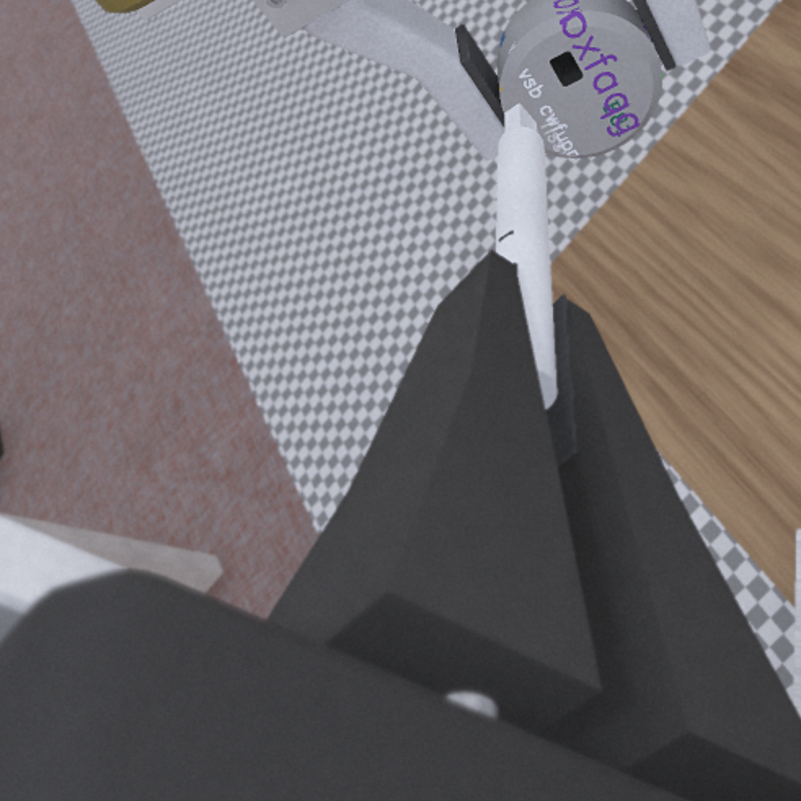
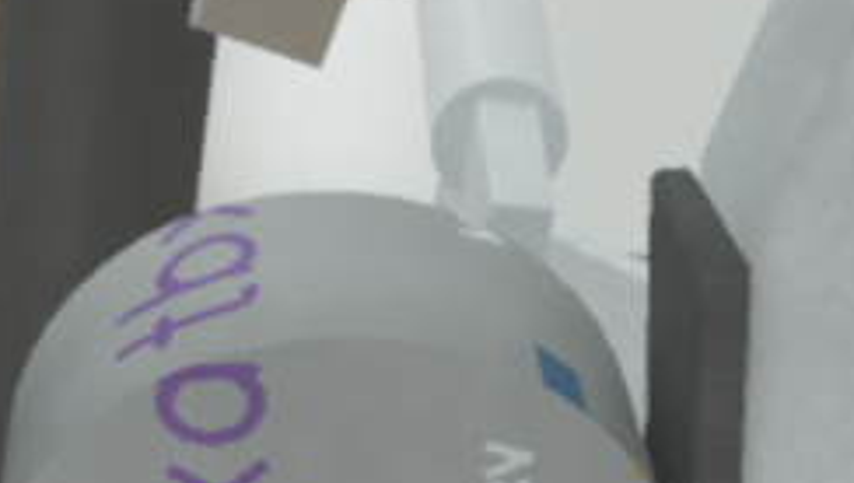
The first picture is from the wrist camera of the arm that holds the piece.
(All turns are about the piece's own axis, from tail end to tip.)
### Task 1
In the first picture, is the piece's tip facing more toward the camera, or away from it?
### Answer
Away
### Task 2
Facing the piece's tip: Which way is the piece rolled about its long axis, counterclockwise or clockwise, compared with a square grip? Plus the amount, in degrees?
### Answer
Counterclockwise, 13 degrees
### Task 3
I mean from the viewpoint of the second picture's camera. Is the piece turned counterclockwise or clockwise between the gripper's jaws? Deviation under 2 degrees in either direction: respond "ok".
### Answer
Counterclockwise
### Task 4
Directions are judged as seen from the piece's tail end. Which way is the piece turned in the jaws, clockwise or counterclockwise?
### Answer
Clockwise
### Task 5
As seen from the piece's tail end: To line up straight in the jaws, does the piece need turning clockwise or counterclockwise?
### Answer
Counterclockwise
